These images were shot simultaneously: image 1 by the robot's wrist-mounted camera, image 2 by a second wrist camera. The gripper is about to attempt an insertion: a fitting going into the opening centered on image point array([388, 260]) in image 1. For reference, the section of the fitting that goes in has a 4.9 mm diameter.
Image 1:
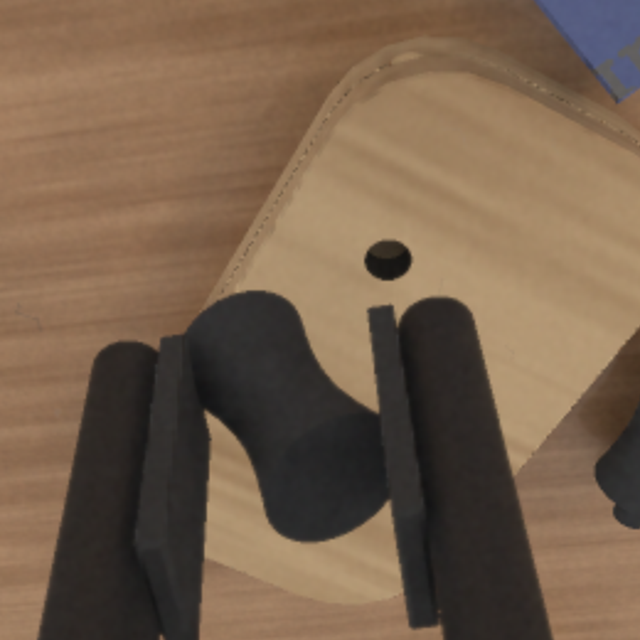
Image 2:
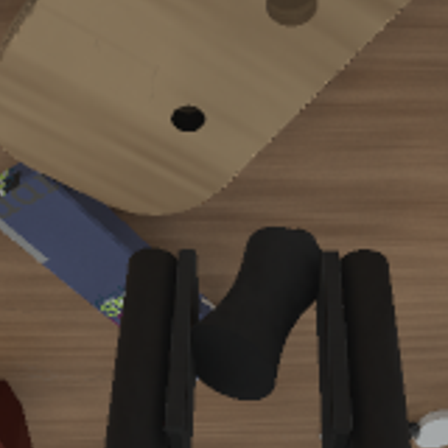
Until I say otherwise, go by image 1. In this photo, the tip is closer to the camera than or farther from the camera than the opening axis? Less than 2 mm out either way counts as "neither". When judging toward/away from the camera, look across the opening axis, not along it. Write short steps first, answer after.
Image 1: tip at [218, 322], opening at [388, 260]
Image 2: tip at [302, 241], opening at [188, 119]
Let g be the gap along the axis, d the offset away from image 1's camera, and s the offset to the right in image 1
s ≈ -18.3 mm
In image 1 it looks 5.1 mm out along the axis: 0.51 g + 0.85 d + 0.1 s = 5.1
In image 2 it looks 17.9 mm out along the axis: 0.63 g - 0.78 d - 0.09 s = 17.9
Solving: g = 20.6 mm, d = -4.2 mm
So: Closer
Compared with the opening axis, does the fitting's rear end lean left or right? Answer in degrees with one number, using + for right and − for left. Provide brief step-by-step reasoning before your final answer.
Tip at [218, 322]
20 mm back along its center line: [303, 435]
If it were straight, that would be at [200, 446]
The difference has a component of 101.6 px right
At about 11.15 px/mm, that's 101.6 / 11.15 = 9.1 mm
Its rear end leans asin(9.1 / 20) = 27° that way, so its tip points left
So: 27
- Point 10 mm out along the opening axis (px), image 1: [391, 306]
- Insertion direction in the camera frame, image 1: [0.04, -0.55, 0.83]
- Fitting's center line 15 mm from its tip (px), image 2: [262, 306]
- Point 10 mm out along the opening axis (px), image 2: [187, 159]
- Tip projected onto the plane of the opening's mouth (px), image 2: [292, 151]
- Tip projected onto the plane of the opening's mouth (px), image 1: [231, 223]
